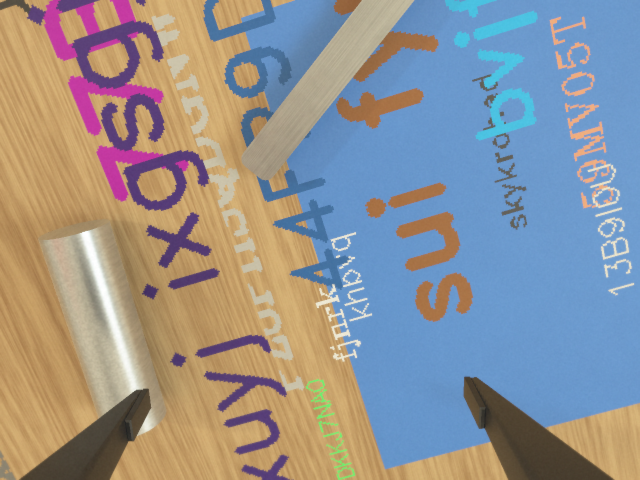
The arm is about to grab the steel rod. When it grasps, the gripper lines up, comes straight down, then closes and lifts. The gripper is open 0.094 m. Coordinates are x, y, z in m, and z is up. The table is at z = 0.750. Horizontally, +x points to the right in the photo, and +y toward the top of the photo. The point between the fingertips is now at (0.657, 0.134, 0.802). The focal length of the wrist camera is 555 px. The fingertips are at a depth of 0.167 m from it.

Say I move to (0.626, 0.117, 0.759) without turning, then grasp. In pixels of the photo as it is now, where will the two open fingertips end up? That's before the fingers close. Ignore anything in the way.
(104, 376) and (350, 367)

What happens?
A finger hits the steel rod on the way in.
